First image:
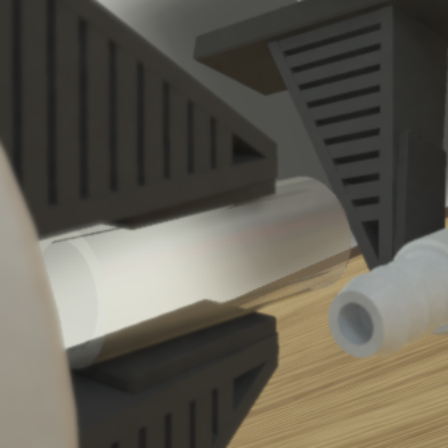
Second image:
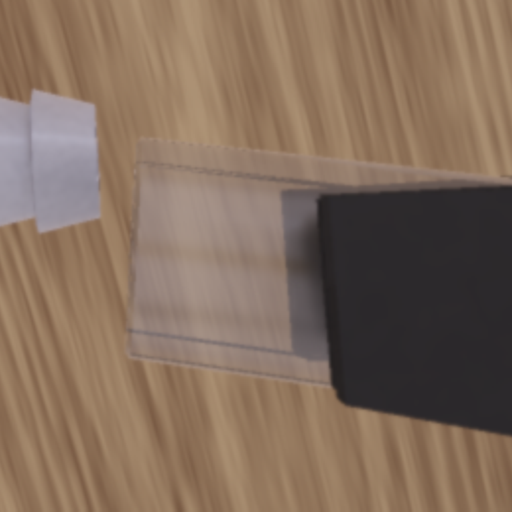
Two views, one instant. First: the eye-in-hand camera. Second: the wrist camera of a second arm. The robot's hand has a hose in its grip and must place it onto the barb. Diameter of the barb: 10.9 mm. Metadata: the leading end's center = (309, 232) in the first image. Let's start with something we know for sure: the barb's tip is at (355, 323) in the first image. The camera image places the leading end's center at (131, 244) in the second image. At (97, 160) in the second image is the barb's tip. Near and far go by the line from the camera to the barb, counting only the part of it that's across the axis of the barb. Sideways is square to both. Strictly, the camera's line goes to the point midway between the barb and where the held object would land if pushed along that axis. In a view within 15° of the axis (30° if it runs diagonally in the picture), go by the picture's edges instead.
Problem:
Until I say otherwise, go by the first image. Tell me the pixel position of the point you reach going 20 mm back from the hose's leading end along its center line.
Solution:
(194, 262)

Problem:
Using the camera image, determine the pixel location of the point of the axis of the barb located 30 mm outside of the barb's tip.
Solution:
(200, 399)

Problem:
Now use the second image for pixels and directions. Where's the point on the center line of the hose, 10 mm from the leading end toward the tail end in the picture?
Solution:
(284, 264)

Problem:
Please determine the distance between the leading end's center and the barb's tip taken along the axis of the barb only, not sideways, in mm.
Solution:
2

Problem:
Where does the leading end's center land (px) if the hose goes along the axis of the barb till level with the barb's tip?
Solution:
(99, 244)

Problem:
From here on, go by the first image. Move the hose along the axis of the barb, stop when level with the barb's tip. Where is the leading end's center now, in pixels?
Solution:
(318, 229)

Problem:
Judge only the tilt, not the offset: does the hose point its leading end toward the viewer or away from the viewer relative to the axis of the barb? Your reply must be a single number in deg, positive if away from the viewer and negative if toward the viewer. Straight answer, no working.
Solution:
-6

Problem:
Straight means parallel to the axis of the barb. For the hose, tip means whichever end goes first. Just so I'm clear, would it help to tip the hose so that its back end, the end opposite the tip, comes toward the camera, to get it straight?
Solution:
Yes

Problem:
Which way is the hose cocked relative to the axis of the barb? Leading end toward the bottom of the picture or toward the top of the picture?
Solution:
Down

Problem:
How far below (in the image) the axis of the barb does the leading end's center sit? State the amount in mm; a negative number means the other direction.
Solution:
-13

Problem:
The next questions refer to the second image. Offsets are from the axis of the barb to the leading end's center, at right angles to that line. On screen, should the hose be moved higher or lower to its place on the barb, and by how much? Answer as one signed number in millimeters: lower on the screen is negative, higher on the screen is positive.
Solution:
+6 mm
